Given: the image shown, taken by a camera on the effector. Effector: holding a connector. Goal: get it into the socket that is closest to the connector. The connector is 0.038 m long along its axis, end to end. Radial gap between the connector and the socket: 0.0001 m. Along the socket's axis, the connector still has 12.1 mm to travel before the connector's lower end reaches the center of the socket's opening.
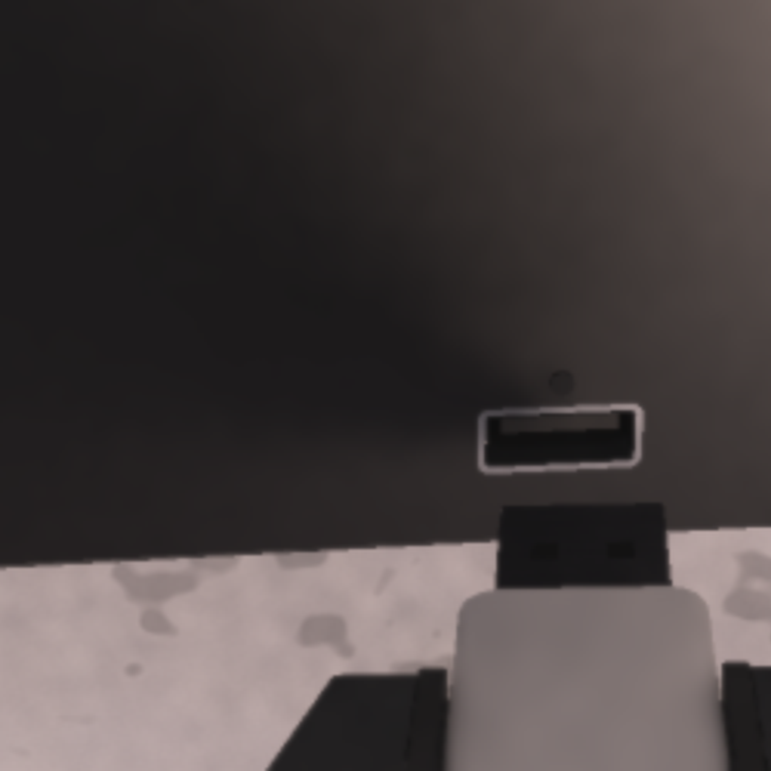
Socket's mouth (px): (560, 438)
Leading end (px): (582, 528)
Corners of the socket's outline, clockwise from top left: (485, 416), (636, 409), (634, 460), (484, 467)
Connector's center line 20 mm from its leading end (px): (585, 728)
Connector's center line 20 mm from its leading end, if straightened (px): (621, 728)
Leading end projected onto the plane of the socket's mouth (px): (564, 437)

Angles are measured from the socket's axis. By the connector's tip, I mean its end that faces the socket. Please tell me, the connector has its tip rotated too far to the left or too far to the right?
Too far to the right.

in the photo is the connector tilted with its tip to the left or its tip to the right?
right
